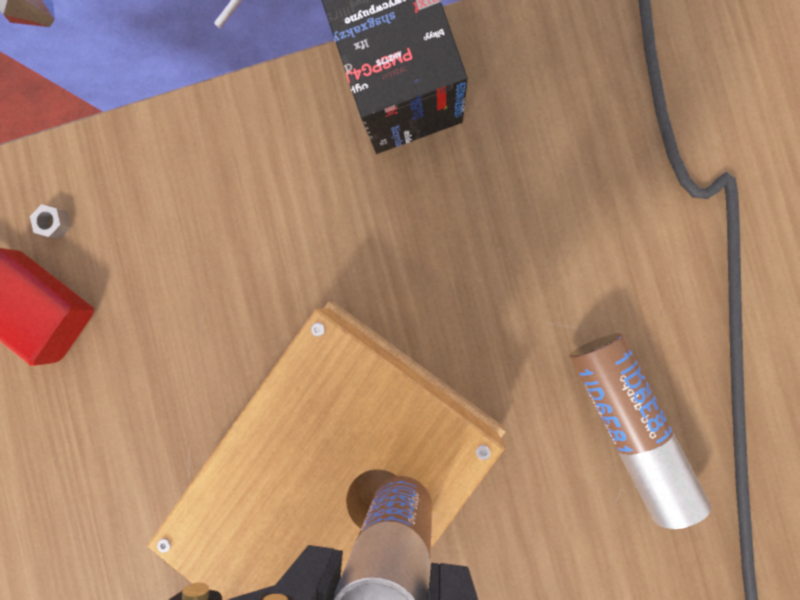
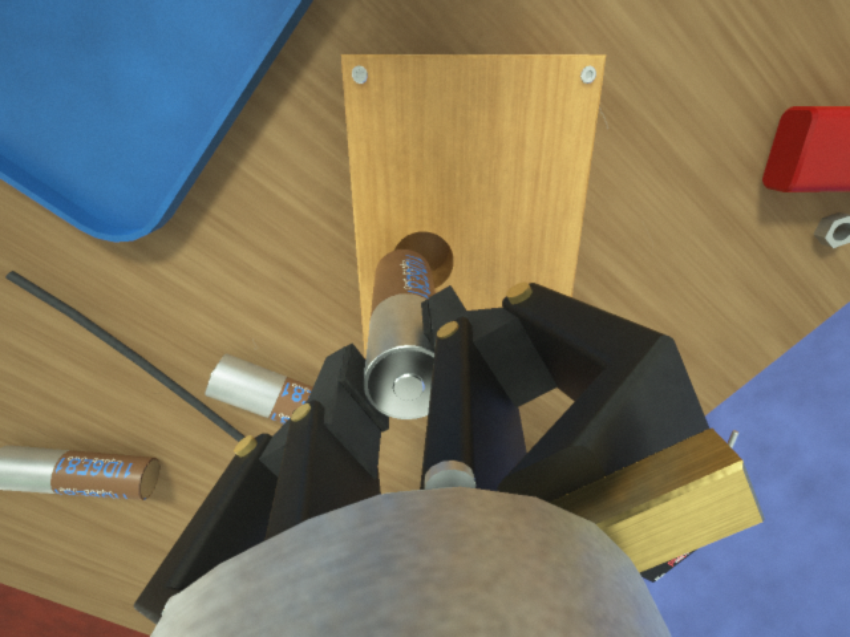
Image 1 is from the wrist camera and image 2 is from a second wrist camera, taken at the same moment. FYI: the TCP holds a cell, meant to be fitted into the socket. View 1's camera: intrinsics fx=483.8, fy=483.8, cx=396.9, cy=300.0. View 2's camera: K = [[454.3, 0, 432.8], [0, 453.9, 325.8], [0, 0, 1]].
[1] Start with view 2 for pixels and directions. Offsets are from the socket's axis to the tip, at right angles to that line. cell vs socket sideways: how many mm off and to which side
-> 7.4 mm, left
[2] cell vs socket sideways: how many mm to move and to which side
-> 7.4 mm, right
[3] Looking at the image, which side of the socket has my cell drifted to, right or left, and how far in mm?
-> Left, 7.4 mm
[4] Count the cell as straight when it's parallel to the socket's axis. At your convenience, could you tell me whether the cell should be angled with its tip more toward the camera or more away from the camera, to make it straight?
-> Away
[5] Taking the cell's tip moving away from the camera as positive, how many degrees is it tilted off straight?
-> -2°
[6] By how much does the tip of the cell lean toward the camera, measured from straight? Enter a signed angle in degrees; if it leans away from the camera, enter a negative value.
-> 2°
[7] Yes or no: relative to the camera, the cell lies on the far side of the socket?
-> Yes
